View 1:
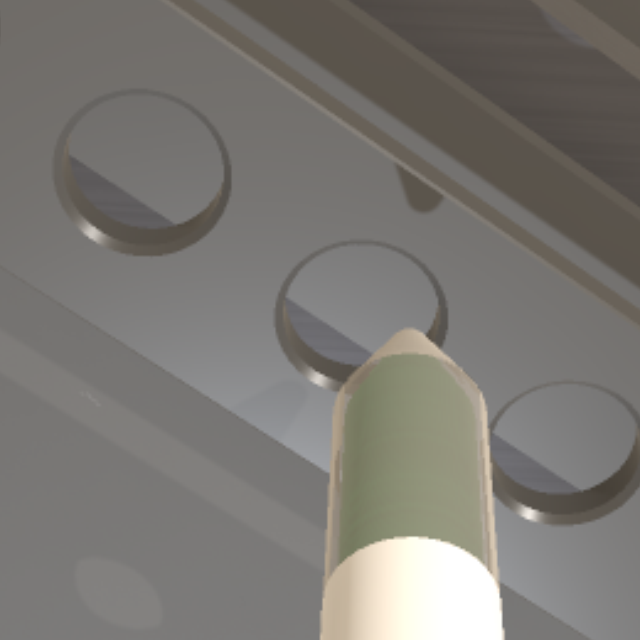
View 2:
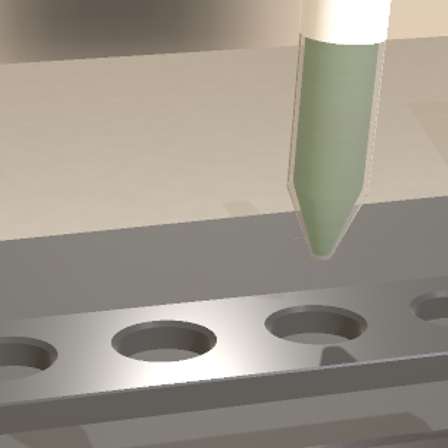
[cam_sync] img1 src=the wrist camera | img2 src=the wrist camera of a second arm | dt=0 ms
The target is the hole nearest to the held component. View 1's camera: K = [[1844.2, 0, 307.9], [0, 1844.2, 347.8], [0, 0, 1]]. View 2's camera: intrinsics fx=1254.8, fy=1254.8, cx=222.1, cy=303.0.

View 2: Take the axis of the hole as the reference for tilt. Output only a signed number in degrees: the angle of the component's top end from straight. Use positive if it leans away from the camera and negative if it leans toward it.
-3
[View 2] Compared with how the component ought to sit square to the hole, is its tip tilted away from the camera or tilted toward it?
Away from the camera
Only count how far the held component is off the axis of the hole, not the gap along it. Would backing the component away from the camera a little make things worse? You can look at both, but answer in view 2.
Yes
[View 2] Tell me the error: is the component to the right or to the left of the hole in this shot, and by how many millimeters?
To the right, 0.7 millimeters
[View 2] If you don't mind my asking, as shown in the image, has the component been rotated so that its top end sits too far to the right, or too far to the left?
Its top end sits 4° too far to the right.
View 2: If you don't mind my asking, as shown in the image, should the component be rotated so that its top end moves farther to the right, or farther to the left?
Its top end should move 4° farther to the left.
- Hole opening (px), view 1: [361, 319]
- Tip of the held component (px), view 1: [409, 343]
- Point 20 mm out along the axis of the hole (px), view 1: [358, 403]
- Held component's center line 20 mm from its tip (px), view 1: [410, 450]
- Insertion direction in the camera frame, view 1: [0.04, -0.46, 0.89]
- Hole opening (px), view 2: [316, 324]
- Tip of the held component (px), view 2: [320, 256]
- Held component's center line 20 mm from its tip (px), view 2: [330, 159]
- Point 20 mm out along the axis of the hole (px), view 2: [318, 226]
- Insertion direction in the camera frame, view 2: [0.01, 0.93, 0.37]
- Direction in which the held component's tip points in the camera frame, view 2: [-0.06, 0.90, 0.42]
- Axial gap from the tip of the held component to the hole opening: 11.9 mm
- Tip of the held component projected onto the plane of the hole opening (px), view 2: [319, 312]
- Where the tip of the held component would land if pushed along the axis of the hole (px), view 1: [408, 296]
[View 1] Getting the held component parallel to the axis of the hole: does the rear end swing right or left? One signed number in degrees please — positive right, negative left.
0
